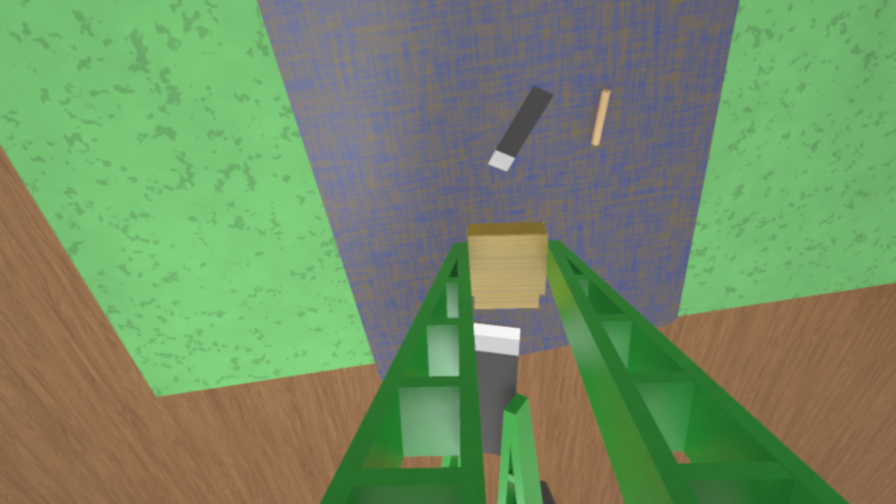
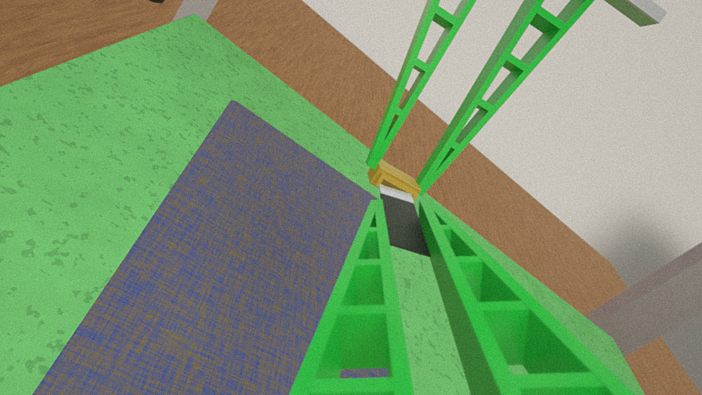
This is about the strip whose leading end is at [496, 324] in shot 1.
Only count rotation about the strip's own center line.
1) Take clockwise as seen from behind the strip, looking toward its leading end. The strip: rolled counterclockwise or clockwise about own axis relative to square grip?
Clockwise
